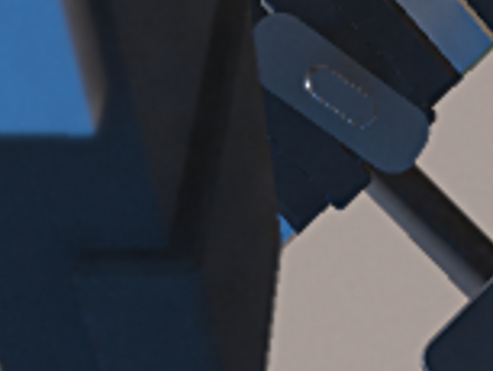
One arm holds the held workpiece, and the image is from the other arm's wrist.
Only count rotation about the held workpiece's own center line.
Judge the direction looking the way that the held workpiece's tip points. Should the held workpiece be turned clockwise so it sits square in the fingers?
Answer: No
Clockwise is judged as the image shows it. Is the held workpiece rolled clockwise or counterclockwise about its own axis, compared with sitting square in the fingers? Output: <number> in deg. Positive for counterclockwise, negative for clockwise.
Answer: +11
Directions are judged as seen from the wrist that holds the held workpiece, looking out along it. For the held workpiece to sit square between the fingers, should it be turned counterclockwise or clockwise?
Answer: Counterclockwise
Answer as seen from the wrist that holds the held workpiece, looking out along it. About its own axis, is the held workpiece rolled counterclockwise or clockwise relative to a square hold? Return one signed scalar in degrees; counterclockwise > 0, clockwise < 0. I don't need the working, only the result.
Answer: -11
